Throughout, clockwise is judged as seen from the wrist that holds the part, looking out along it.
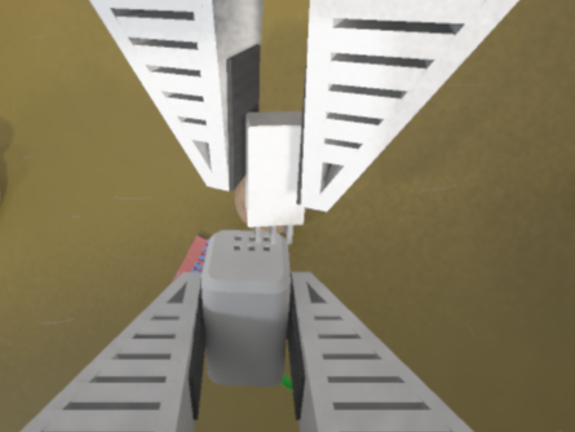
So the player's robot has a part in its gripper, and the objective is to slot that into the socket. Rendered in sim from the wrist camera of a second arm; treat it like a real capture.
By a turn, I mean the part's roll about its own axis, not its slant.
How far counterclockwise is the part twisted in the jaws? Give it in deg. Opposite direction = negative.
26
